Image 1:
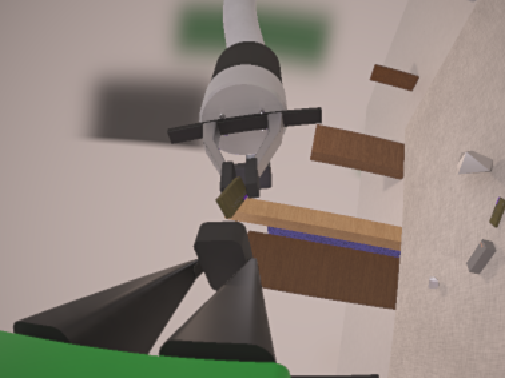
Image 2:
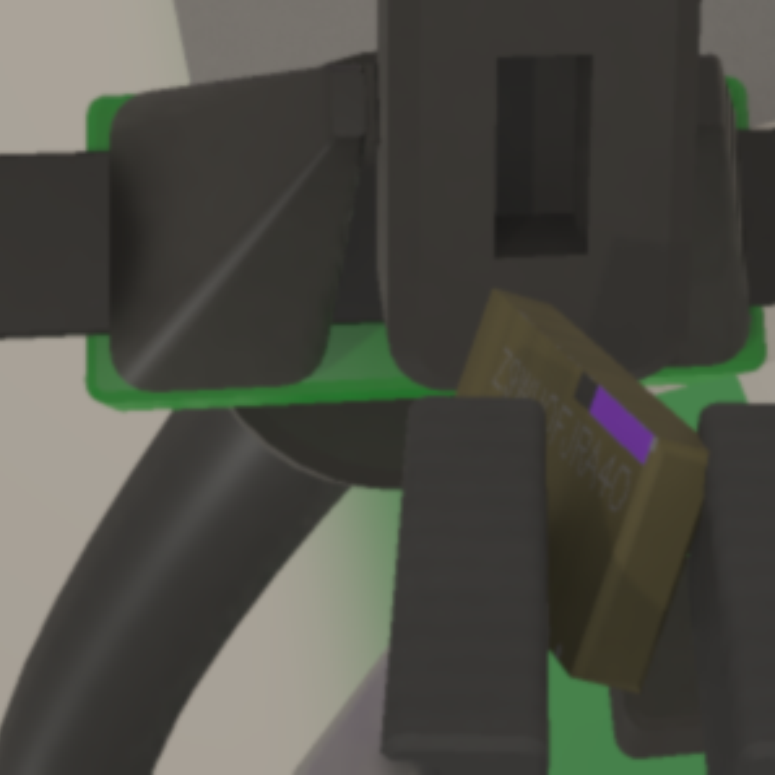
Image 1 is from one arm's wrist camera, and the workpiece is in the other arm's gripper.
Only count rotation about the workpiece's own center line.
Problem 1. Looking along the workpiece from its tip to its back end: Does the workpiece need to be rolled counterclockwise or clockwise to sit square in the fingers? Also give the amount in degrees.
clockwise, 19 degrees

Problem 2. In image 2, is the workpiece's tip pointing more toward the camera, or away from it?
away

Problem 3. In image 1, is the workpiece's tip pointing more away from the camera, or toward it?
toward

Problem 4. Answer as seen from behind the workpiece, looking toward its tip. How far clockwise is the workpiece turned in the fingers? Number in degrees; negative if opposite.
19
